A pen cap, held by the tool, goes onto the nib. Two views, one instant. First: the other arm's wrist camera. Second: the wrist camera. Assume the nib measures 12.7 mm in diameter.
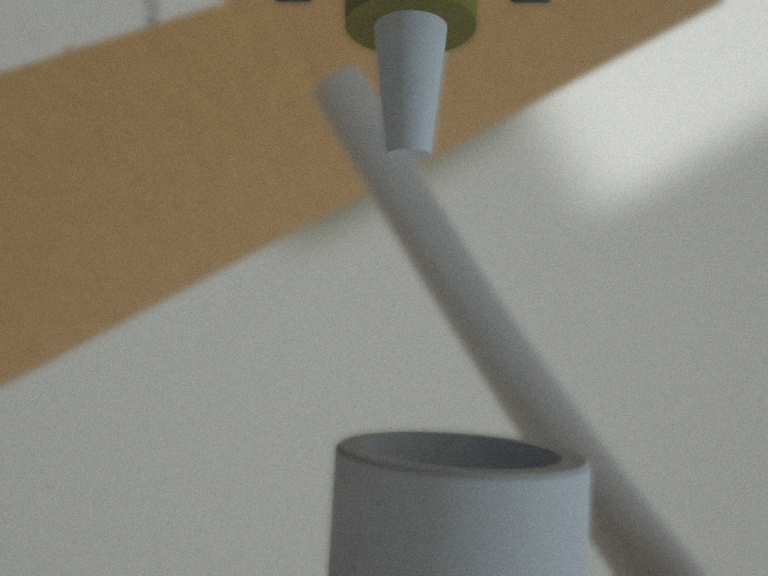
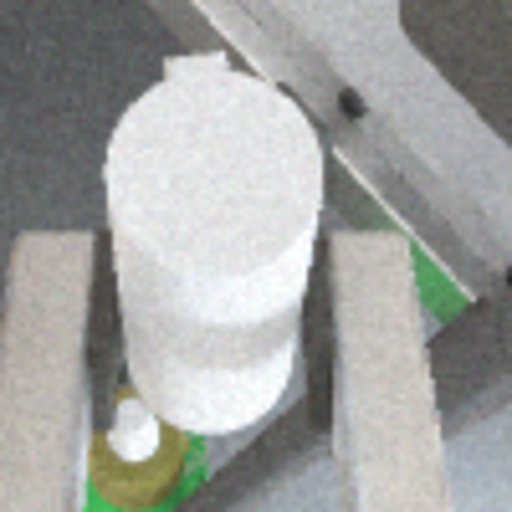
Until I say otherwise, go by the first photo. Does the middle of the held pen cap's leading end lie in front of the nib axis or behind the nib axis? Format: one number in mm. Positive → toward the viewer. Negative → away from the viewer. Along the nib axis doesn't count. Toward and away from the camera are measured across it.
7.6
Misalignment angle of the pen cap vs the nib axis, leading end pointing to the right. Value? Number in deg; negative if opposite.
2
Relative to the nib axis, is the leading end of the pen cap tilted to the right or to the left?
right
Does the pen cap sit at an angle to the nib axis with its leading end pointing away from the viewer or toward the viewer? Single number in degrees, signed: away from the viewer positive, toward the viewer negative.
1
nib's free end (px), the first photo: (408, 155)
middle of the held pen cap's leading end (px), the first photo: (460, 448)
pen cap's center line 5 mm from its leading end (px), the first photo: (456, 521)
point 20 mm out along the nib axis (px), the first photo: (404, 391)
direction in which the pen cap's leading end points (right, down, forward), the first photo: [0.05, -0.99, 0.09]
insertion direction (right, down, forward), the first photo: [0.02, -1.00, 0.08]
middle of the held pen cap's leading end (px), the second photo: (209, 347)
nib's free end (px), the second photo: (132, 414)
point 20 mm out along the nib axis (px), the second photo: (129, 375)
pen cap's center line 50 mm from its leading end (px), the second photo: (214, 174)
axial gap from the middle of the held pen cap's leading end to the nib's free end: 23.2 mm
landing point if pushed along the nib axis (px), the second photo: (204, 396)
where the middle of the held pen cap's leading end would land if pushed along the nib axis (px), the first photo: (463, 126)
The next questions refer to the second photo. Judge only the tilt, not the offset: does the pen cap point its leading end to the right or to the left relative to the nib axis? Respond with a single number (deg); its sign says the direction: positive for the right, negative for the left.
1
